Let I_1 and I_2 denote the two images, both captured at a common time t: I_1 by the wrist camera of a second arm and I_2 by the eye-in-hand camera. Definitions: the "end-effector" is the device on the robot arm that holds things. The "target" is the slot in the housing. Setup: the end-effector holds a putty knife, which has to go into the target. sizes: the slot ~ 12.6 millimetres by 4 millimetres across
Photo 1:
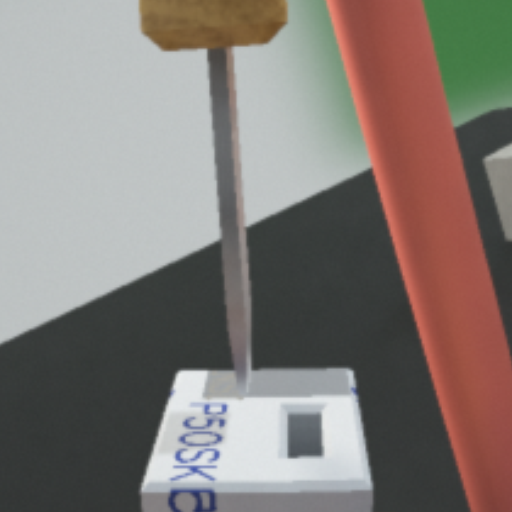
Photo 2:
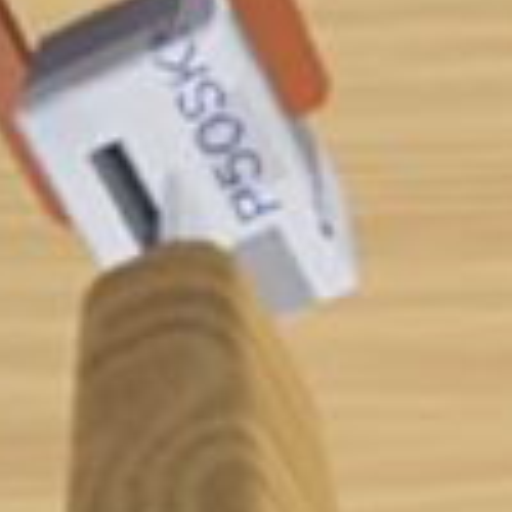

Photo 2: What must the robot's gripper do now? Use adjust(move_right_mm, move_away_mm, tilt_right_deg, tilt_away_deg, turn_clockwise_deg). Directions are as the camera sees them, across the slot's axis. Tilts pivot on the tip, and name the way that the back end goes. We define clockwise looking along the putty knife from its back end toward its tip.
adjust(-6.2, 2.2, -2, 1, 0)
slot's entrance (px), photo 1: (304, 428)
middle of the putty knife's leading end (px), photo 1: (245, 380)
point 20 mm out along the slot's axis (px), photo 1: (301, 253)
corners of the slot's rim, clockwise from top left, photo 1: (287, 406), (321, 406), (324, 453), (286, 454)
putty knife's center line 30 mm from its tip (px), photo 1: (224, 106)
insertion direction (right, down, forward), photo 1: [0.02, 0.98, 0.19]
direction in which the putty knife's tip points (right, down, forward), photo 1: [0.06, 0.98, 0.18]
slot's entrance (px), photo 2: (130, 200)
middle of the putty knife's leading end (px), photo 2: (192, 204)
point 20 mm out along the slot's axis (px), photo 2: (120, 280)
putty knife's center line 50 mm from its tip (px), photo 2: (206, 438)
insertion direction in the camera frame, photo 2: [-0.01, -0.25, 0.97]
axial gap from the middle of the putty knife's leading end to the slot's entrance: 5.3 mm
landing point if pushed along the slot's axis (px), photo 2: (193, 185)
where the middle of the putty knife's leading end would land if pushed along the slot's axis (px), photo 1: (246, 424)

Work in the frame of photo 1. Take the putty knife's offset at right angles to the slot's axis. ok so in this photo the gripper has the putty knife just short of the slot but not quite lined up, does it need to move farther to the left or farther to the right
farther to the right

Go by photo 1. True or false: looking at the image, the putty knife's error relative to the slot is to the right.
False
